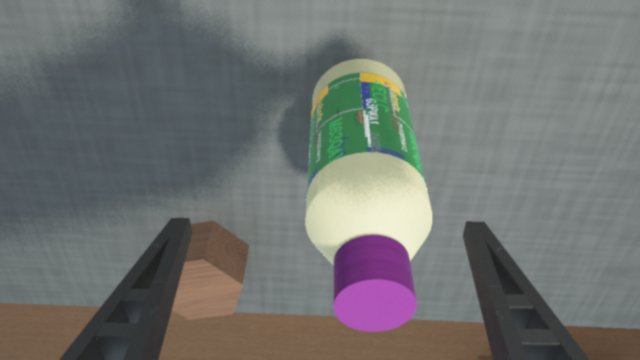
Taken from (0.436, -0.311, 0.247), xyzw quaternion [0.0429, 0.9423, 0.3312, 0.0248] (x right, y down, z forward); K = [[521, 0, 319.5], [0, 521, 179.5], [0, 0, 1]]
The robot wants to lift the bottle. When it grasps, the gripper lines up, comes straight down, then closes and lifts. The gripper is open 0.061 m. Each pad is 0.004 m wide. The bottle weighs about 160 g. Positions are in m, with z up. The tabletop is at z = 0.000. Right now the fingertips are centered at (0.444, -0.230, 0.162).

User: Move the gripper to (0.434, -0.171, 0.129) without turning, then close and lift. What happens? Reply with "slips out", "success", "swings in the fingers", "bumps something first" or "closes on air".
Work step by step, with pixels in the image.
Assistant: Open fingertips: (283, 281) and (462, 283)
Their height above the table: 0.129 m
Way in: clear.
The fingers overlap it by 0.007 m from their tips.
Width at the pads: 0.027 m
Once gripped, the pads press on it about 10° from head-on.
Weight: about 160 g
Center of mass: (364, 166), 0.005 m horizontally from the middle of where it's gripped
The pads can hold that.
Answer: success

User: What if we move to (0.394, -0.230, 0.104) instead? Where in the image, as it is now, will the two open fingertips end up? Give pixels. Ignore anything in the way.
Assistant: (393, 81) and (595, 83)
